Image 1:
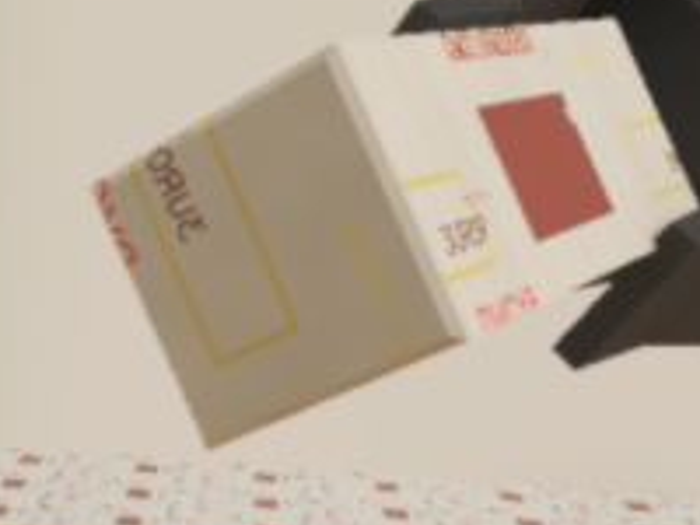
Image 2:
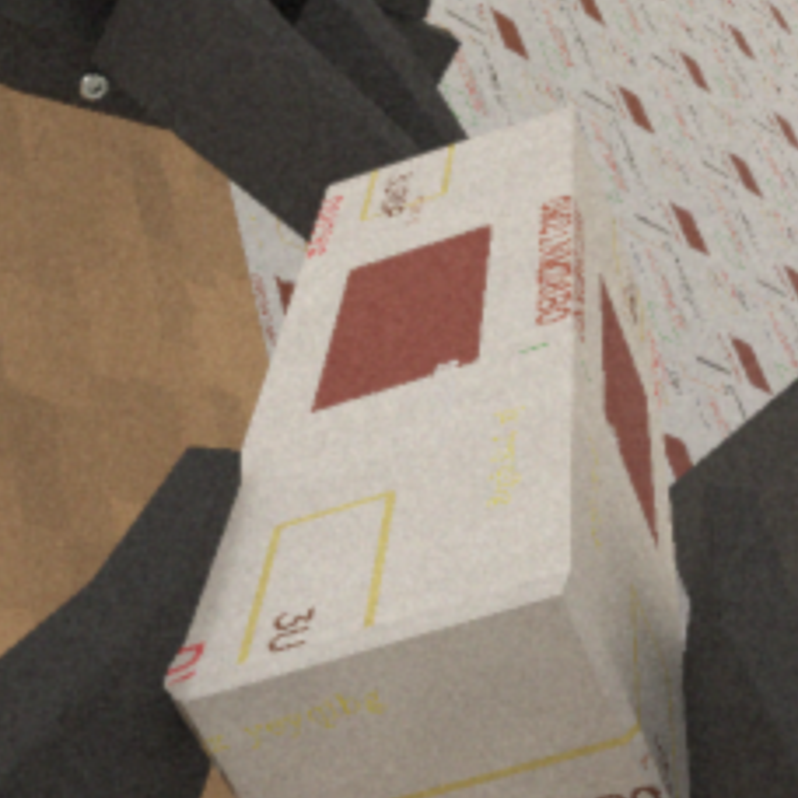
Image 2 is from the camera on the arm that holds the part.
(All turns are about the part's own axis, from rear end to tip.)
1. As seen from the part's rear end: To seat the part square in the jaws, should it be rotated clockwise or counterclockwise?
Clockwise

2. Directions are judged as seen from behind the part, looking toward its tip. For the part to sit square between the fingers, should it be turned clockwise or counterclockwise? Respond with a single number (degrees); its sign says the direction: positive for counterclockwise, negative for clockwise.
-24

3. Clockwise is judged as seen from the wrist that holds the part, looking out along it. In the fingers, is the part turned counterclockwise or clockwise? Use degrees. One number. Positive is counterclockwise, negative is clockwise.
24
